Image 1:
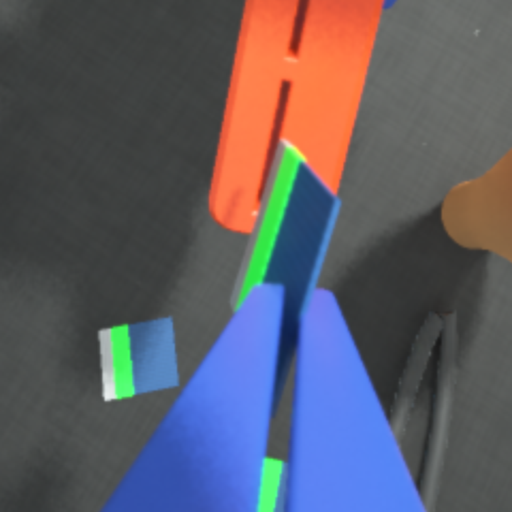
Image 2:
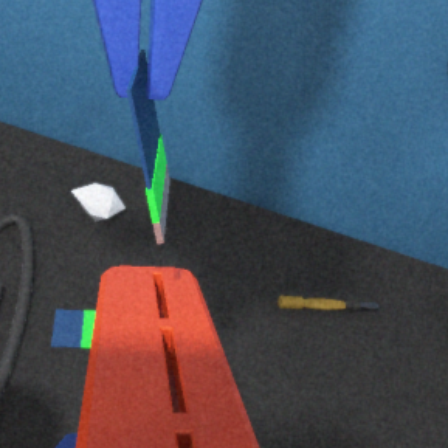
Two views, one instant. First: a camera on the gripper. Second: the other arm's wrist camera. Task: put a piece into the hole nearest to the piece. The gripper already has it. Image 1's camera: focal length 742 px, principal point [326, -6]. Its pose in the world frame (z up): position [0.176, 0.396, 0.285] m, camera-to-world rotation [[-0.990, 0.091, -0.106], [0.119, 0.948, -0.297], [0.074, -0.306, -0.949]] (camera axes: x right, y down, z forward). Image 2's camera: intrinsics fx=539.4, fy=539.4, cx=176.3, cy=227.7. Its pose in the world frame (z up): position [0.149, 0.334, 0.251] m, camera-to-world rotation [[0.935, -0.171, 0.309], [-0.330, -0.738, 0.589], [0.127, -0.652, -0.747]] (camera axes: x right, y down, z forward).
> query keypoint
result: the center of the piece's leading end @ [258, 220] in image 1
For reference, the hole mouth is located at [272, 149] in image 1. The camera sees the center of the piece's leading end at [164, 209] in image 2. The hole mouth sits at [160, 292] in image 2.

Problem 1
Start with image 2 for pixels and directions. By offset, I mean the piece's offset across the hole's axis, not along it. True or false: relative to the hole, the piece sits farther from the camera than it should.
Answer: True
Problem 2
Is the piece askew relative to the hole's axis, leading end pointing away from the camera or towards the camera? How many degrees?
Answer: 18° away
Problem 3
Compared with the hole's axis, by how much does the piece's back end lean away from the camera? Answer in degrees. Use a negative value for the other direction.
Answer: -18
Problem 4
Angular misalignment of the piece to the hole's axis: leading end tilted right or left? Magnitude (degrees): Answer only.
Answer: 12° right
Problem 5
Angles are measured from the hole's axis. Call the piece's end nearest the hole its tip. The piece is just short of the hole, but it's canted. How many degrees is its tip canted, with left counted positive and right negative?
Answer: -12°
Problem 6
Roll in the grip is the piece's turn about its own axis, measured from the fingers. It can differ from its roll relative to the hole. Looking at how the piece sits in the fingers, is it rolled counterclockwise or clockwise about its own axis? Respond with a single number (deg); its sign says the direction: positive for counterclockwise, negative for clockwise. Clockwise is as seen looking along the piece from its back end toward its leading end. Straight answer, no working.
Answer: -12
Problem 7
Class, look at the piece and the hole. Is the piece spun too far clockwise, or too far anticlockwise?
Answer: clockwise
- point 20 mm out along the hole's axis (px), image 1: [257, 227]
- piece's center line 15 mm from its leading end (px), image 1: [282, 266]
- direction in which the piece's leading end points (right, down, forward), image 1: [-0.27, -0.05, 0.96]
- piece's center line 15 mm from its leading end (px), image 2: [148, 131]
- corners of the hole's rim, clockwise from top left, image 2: [153, 272], [161, 272], [169, 318], [160, 317]
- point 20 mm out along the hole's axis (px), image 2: [166, 184]
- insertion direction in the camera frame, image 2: [-0.06, 0.97, 0.23]
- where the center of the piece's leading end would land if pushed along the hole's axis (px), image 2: [159, 288]
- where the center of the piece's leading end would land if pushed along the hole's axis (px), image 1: [269, 163]
